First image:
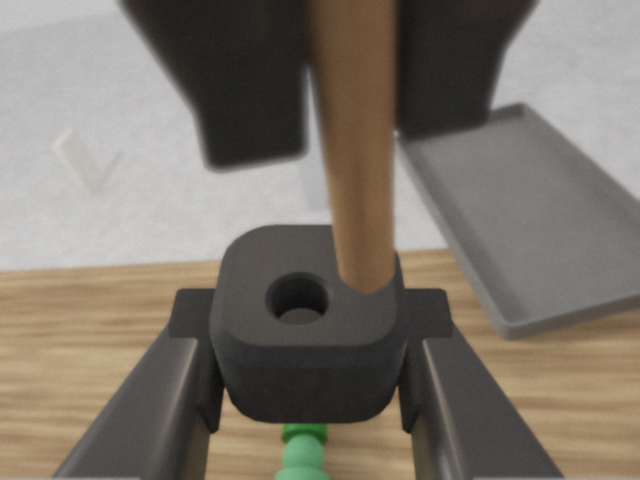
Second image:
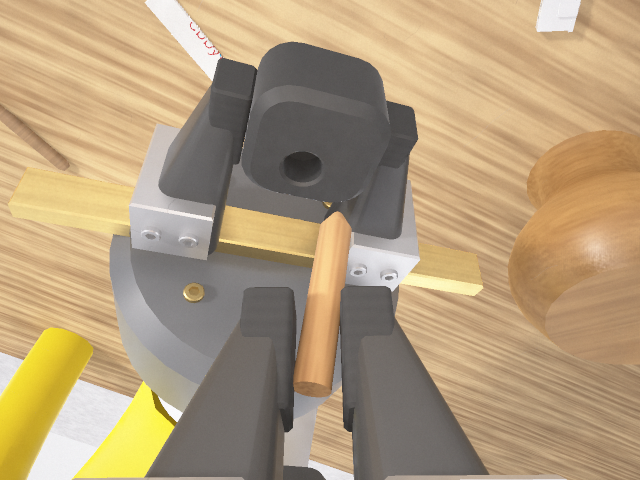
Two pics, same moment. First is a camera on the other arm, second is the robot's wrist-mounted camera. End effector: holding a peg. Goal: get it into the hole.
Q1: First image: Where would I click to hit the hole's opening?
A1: (299, 297)
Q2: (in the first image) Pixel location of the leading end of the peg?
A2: (368, 287)
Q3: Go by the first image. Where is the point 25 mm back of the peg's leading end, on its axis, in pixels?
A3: (351, 73)
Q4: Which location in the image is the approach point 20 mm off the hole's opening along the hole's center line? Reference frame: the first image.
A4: (292, 161)
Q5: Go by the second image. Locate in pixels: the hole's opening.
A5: (302, 169)
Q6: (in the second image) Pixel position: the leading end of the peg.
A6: (337, 215)
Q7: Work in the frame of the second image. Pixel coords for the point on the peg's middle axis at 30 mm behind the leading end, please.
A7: (314, 370)
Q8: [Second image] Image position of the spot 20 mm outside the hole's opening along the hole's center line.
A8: (299, 255)
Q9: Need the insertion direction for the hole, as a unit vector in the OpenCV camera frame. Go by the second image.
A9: [0.00, -0.76, 0.65]
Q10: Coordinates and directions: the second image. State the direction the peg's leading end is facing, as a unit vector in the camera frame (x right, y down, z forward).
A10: [0.14, -0.78, 0.61]
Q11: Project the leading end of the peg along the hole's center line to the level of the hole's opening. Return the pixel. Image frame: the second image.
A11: (336, 191)
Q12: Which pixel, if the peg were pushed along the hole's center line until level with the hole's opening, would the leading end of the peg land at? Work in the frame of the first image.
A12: (364, 321)
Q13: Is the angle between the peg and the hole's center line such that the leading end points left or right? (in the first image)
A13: right
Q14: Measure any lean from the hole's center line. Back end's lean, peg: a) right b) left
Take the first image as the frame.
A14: b
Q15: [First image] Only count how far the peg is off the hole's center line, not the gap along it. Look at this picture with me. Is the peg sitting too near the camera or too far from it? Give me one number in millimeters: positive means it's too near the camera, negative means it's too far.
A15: +3.2 mm
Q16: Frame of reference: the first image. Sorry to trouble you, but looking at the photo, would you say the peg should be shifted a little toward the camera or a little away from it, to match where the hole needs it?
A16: away
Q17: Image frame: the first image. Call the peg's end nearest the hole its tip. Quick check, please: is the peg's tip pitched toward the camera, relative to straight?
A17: No
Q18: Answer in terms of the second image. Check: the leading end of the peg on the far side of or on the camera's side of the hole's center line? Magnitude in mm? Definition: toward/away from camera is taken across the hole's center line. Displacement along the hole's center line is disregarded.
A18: far side, 5.6 mm
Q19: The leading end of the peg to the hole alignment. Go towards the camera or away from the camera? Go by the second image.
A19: towards
